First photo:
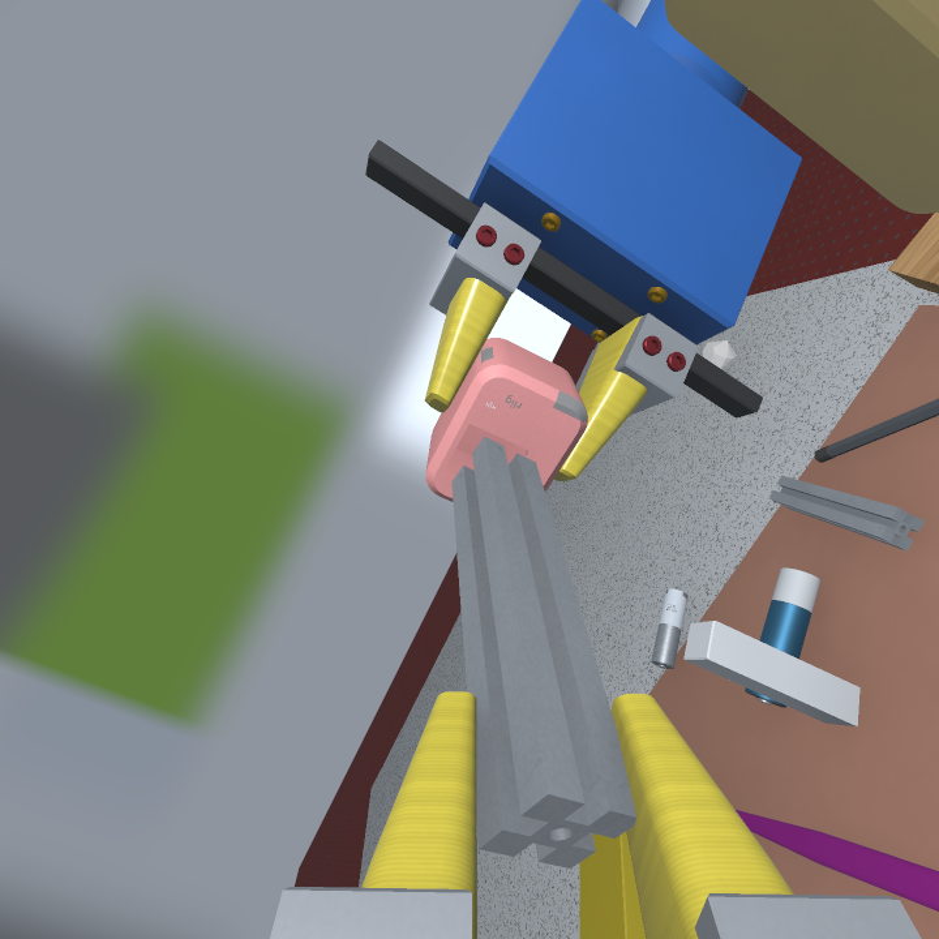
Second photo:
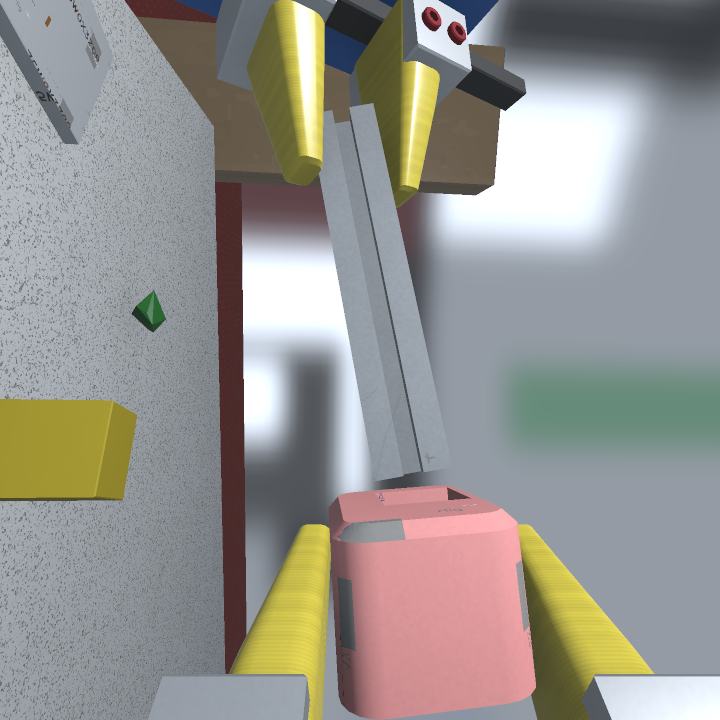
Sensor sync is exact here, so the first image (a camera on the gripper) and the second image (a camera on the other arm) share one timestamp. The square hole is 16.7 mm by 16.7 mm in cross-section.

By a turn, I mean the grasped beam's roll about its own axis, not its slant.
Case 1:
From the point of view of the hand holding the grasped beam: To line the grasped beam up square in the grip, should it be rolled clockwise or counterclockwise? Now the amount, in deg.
Counterclockwise, 32°

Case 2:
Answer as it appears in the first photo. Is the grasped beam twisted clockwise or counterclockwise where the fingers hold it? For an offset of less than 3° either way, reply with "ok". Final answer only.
Clockwise
